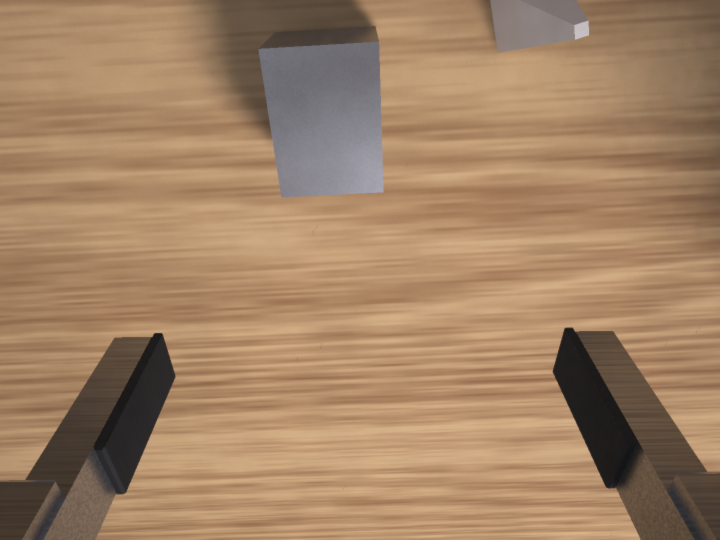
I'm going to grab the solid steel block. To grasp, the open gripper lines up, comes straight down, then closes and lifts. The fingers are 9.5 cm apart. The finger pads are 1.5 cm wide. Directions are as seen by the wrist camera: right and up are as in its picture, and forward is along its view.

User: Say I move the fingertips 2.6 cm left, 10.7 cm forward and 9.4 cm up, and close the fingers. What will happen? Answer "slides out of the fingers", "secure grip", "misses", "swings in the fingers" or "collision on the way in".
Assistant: secure grip

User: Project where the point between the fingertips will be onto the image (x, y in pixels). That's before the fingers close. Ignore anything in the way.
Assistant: (305, 110)

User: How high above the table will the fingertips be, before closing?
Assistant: 1.5 cm

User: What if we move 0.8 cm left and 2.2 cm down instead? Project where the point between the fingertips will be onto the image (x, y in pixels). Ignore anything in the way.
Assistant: (331, 440)

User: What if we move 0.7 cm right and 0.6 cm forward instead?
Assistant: (390, 348)

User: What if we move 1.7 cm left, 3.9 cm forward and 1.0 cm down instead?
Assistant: (310, 362)

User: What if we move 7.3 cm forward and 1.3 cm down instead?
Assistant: (362, 354)
